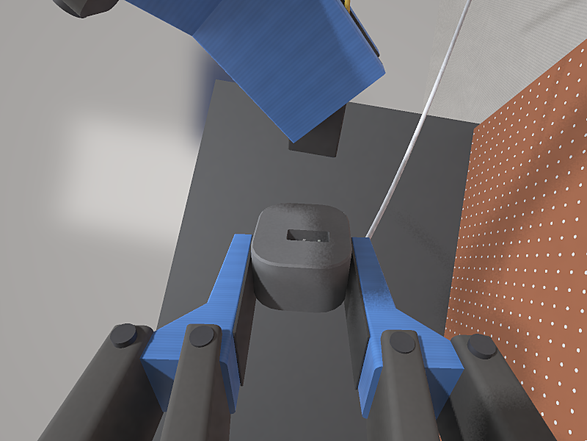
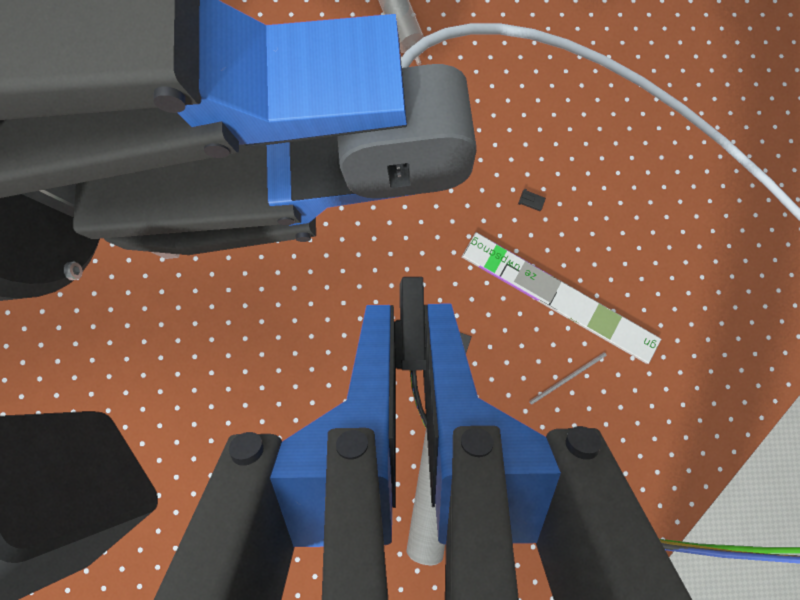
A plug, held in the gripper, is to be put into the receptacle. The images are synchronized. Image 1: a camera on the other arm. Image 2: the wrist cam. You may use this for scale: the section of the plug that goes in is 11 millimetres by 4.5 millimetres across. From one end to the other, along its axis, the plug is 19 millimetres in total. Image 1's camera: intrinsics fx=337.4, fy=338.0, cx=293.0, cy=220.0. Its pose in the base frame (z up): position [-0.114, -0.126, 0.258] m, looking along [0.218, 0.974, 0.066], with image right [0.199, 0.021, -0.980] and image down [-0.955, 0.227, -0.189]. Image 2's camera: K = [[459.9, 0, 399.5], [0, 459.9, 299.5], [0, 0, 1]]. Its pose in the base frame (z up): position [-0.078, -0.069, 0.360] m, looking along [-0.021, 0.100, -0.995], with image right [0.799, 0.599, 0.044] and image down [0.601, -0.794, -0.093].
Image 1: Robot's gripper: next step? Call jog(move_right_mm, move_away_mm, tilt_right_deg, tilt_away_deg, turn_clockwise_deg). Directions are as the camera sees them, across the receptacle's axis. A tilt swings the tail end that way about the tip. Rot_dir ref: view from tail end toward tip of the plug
jog(-0.1, 0.0, -5, 5, -6)
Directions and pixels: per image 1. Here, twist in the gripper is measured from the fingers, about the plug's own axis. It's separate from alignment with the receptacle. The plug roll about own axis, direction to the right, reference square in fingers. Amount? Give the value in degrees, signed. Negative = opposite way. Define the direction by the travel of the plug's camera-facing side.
-3
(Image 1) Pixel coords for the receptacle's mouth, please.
[308, 235]
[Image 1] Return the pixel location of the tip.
[312, 149]
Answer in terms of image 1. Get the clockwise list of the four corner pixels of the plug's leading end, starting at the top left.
[290, 141], [337, 149], [335, 158], [287, 150]
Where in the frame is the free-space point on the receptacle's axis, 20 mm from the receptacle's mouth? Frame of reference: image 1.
[311, 167]
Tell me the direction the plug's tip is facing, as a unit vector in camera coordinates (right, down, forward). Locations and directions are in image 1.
[-0.10, 0.77, 0.63]
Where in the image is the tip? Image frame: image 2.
[410, 280]
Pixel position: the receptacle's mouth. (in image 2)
[399, 176]
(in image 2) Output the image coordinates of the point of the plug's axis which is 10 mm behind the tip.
[411, 326]
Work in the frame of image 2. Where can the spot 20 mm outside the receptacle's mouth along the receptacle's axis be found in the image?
[408, 260]
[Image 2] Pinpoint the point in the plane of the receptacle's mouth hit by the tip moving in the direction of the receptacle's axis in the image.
[399, 176]
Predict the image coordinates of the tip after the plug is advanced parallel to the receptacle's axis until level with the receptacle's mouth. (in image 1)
[308, 235]
